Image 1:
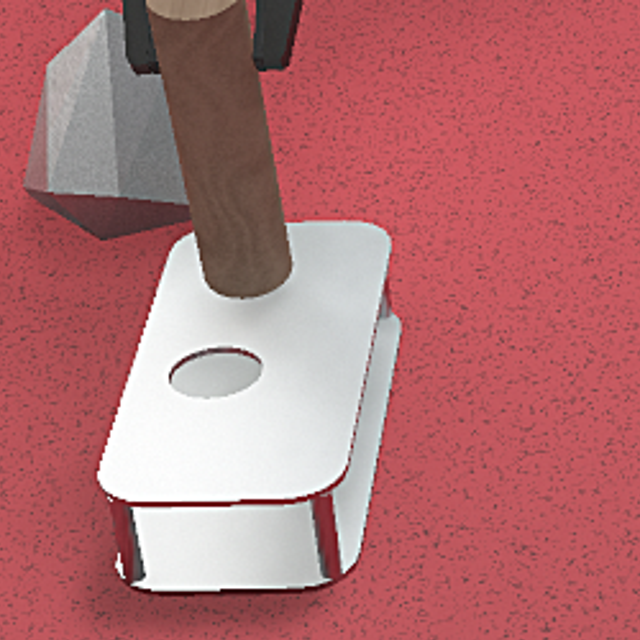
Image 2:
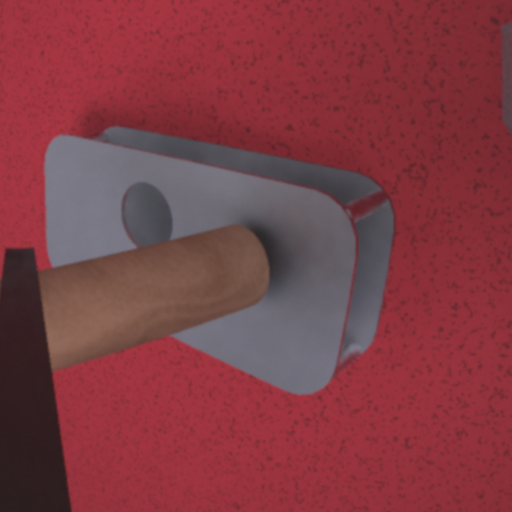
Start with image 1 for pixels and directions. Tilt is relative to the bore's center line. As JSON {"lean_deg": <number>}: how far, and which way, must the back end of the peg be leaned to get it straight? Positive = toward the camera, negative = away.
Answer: {"lean_deg": -10}
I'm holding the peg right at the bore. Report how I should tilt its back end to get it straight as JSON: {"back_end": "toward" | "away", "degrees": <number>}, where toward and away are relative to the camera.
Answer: {"back_end": "away", "degrees": 10}
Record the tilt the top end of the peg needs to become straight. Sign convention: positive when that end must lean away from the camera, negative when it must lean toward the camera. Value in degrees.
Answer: 10°
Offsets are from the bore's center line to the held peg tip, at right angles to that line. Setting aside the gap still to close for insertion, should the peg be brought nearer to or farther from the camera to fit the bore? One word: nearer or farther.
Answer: nearer
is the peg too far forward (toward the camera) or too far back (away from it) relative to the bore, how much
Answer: too far back, 37.8 mm
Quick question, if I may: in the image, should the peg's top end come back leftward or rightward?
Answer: It should come back 2° rightward.
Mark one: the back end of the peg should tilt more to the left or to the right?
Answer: right
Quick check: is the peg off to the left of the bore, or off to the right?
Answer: It's off to the right.
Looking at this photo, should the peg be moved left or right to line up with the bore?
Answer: It should be moved left.
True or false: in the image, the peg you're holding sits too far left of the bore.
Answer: False
